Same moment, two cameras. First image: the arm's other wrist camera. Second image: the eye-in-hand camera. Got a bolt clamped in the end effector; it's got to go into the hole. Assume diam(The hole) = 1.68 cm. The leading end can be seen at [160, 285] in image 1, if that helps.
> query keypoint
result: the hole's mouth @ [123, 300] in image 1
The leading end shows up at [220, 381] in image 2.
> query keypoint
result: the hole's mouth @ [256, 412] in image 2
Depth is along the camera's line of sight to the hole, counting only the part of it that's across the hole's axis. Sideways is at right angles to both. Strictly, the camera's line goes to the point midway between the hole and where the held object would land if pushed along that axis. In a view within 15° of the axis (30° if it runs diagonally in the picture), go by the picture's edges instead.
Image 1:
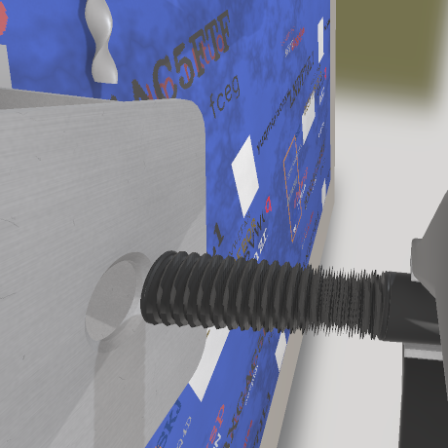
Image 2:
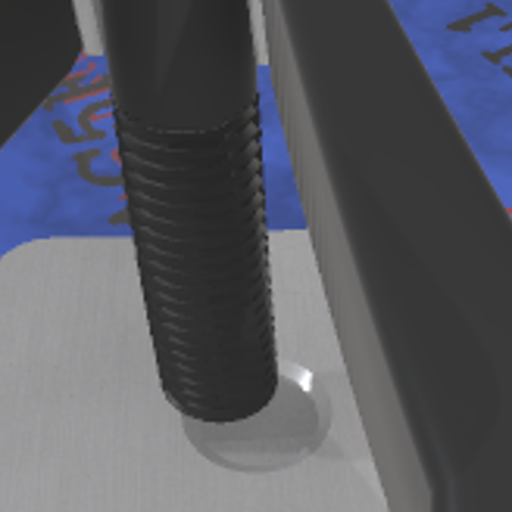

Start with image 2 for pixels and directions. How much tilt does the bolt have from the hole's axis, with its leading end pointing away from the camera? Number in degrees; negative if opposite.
-3
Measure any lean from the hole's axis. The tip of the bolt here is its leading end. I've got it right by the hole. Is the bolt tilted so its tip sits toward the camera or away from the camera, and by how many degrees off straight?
Tip toward the camera, 3°
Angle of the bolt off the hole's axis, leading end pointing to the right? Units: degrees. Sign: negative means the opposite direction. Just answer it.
-2
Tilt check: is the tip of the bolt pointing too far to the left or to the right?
left
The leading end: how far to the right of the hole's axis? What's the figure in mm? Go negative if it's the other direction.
-4.0
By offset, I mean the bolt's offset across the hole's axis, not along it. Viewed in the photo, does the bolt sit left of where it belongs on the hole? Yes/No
Yes
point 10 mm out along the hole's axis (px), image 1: [170, 304]
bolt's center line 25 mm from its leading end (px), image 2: [202, 253]
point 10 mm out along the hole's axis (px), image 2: [249, 372]
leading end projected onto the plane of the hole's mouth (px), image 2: [227, 410]
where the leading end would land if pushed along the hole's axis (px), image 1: [124, 282]
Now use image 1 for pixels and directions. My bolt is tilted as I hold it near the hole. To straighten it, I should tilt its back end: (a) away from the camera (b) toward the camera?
b
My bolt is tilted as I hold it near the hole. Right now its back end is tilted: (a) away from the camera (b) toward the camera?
a
